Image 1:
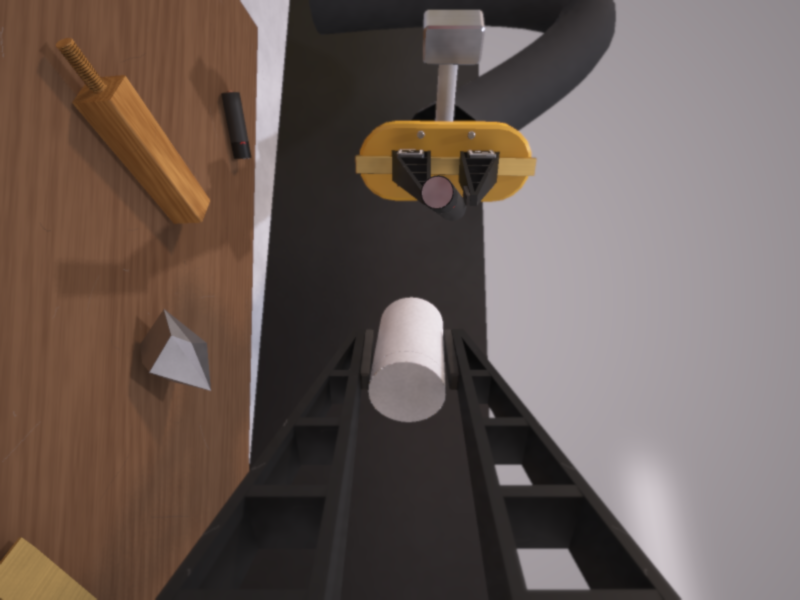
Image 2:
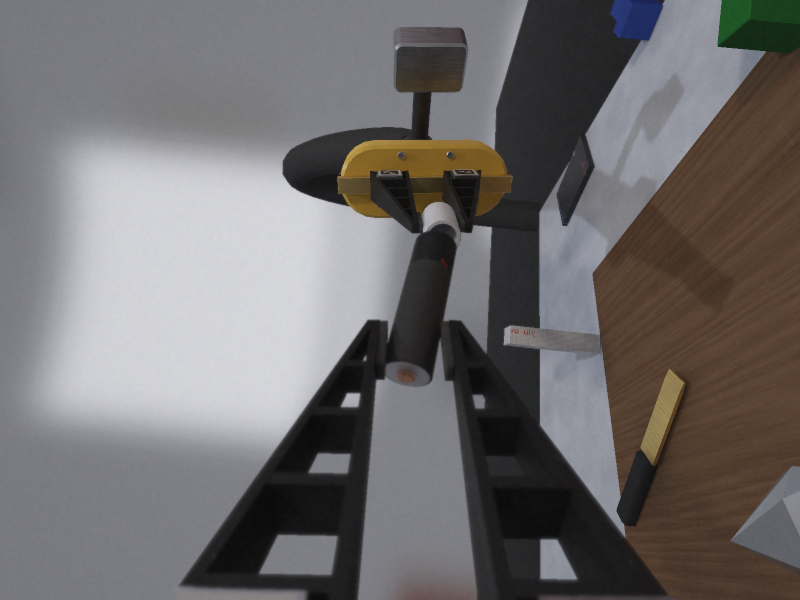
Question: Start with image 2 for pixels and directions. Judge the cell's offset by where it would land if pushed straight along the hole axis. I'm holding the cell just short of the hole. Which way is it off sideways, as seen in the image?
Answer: Left.
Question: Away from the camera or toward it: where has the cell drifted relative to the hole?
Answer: Toward it
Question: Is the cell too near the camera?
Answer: Yes
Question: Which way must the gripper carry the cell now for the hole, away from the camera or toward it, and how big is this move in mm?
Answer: Away from the camera, 23.5 mm.
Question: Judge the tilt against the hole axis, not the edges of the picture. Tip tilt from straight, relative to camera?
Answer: 21° toward the camera.
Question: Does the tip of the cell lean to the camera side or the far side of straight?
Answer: It leans to the camera side, by 21°.
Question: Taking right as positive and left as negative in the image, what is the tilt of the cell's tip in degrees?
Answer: 16°
